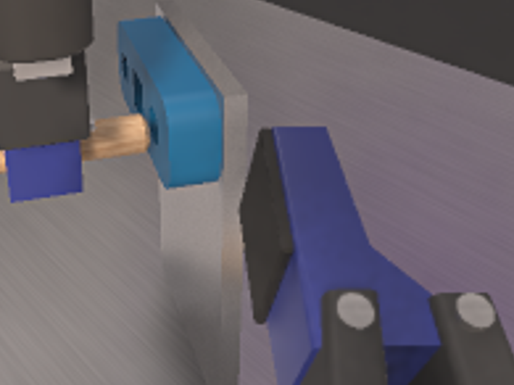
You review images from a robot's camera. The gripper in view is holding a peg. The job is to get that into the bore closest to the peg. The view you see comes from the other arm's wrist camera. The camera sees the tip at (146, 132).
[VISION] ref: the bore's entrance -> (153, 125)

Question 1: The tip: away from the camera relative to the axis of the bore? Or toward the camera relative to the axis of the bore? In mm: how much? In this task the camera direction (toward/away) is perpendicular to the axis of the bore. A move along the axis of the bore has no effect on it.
Hard to tell from this view: probably between 8 mm toward and 13 mm away. A closer look or another angle would help.
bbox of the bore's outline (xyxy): [149, 106, 158, 145]
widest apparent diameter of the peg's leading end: 30 px
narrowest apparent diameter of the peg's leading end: 5 px
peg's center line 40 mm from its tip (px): (30, 148)
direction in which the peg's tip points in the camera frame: [0.98, -0.12, 0.16]
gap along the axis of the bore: 4 mm
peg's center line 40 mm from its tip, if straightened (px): (30, 148)
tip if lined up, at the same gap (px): (143, 127)
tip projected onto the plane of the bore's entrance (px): (156, 131)
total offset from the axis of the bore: 4 mm
